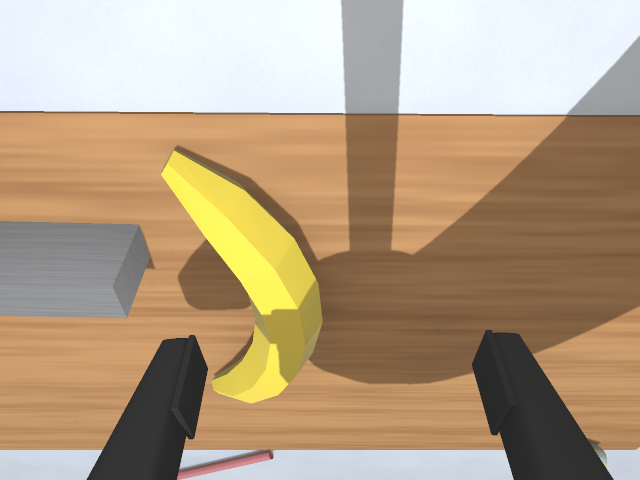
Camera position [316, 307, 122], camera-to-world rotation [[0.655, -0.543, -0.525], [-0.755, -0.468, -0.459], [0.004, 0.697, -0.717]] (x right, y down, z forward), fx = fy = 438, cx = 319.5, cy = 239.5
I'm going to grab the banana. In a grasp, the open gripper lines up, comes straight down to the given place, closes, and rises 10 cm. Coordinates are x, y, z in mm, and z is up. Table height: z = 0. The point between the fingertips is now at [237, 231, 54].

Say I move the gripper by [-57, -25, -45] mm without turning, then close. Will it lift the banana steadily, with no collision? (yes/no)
yes
